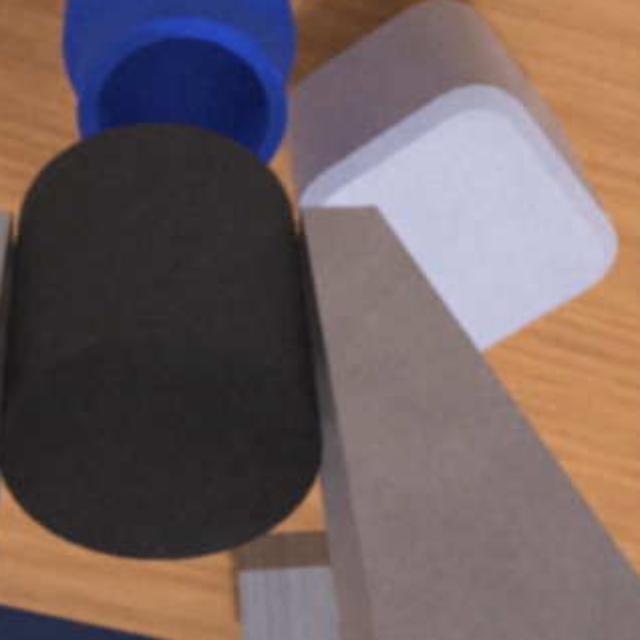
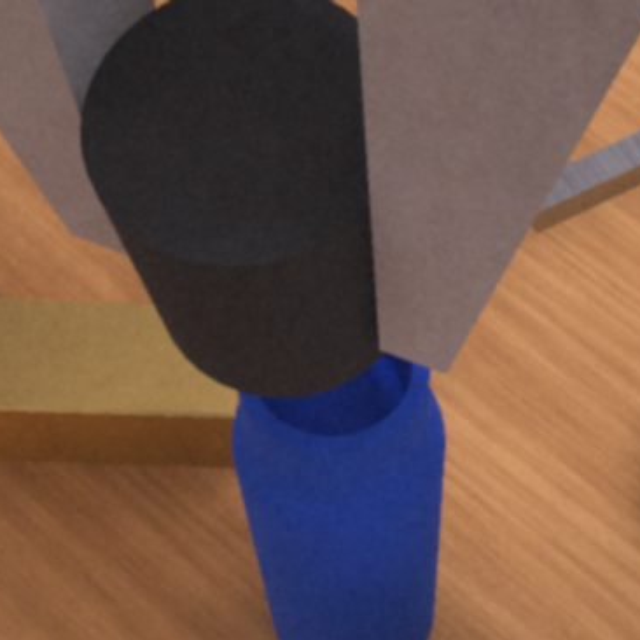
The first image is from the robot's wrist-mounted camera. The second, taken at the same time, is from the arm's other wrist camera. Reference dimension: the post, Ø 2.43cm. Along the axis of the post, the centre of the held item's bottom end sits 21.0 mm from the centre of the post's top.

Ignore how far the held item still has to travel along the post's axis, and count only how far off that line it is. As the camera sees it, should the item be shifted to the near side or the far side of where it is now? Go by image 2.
the far side
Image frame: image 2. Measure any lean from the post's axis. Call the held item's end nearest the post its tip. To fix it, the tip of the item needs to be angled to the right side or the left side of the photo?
It needs to be angled to the left side.
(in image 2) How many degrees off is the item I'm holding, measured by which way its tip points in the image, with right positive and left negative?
4°
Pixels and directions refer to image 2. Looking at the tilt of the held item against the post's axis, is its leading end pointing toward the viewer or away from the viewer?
Away
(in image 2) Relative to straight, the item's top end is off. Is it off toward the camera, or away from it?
toward
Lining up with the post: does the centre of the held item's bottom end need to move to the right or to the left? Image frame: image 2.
Right
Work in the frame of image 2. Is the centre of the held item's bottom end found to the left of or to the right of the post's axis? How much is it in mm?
Left, 4 mm
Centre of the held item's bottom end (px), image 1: (156, 233)
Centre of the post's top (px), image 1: (182, 116)
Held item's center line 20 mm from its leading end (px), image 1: (158, 369)
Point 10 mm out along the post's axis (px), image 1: (184, 158)
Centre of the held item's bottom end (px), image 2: (287, 276)
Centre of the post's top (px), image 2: (332, 365)
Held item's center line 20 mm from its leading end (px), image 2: (259, 181)
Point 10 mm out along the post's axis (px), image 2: (328, 321)
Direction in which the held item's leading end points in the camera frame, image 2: [0.05, 0.28, 0.96]
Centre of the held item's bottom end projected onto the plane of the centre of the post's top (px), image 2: (299, 373)
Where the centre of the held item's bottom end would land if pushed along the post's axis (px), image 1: (154, 137)
